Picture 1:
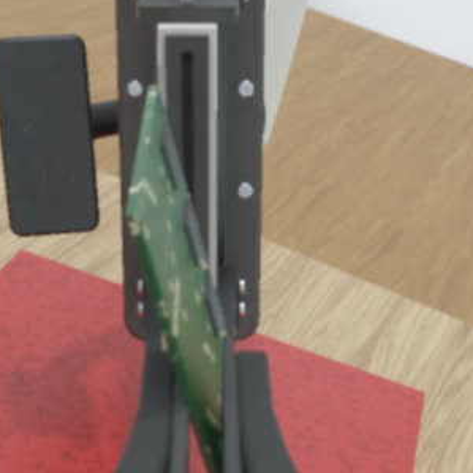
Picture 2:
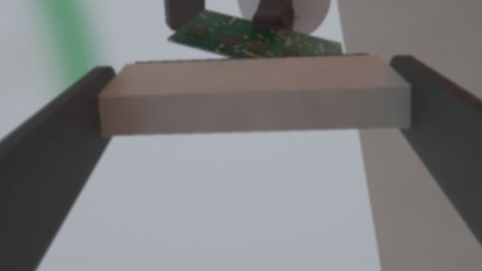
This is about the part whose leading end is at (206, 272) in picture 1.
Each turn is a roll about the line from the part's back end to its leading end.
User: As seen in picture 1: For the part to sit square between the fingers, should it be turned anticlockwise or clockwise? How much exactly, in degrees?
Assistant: 14.6° clockwise
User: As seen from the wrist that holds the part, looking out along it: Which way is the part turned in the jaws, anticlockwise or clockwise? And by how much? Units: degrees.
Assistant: 14.6° anticlockwise
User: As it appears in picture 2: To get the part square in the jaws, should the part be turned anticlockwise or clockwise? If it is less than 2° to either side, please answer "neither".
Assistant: Anticlockwise
